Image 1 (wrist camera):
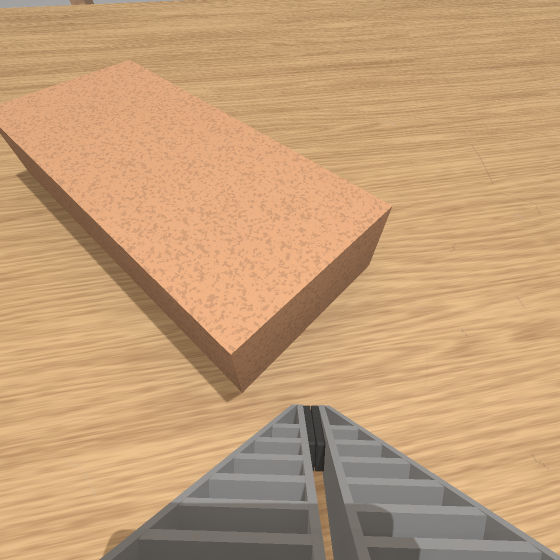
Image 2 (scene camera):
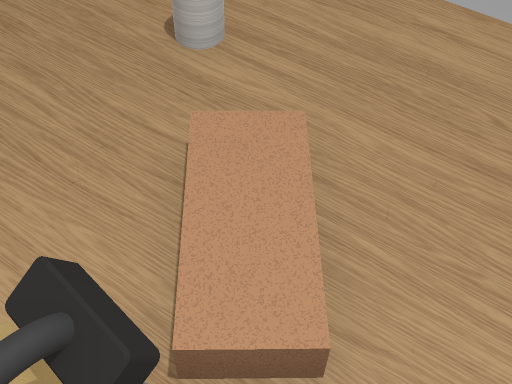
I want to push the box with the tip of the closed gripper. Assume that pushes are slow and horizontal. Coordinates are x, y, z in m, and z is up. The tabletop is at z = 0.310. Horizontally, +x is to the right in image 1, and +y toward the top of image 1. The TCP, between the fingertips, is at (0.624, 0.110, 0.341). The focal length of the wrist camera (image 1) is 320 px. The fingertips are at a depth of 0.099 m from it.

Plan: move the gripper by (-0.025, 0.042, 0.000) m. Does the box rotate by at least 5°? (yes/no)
no

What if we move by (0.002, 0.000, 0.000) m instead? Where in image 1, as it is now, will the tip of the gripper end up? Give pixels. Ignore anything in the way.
(317, 417)
